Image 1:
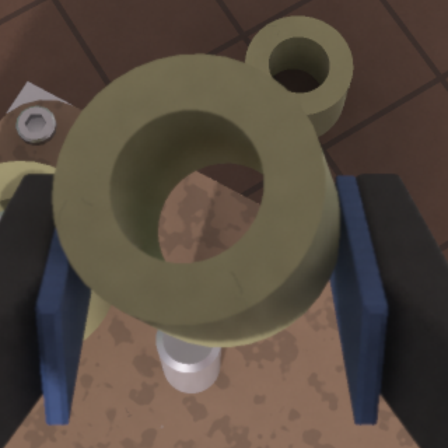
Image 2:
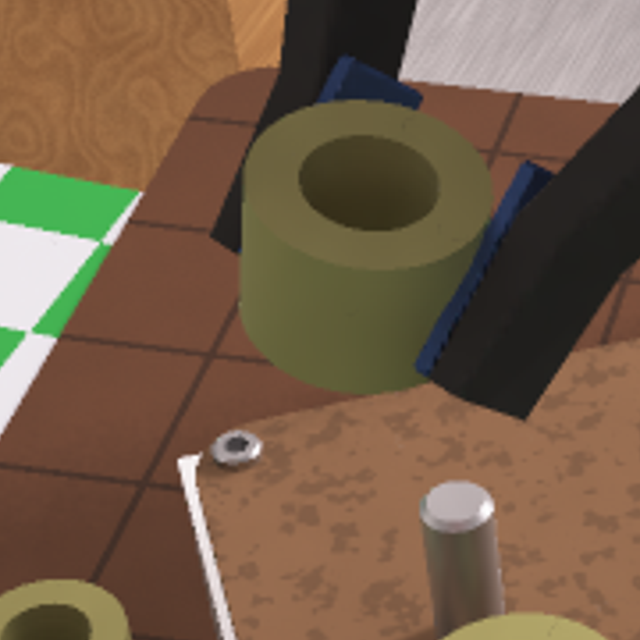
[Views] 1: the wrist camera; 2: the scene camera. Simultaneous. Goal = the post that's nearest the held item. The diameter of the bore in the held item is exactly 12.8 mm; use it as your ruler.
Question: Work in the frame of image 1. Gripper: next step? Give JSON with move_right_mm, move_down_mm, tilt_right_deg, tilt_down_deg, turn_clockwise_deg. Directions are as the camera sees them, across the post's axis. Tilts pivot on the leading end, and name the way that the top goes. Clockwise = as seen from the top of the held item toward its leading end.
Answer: {"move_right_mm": -3.8, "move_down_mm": 5.8, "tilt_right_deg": 11, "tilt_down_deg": -3, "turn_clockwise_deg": 0}
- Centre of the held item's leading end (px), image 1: (223, 228)
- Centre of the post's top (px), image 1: (188, 338)
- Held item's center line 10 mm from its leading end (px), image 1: (202, 204)
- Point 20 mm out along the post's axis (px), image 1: (184, 303)
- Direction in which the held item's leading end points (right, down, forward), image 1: [0.19, 0.26, 0.94]
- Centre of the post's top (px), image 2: (455, 501)
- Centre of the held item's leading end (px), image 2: (359, 310)
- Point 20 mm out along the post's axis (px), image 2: (437, 355)
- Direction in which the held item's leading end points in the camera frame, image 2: [-0.20, 0.64, 0.75]
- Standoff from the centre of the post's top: 27 mm
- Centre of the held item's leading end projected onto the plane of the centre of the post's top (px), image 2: (389, 512)
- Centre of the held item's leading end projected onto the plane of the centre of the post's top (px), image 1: (221, 289)
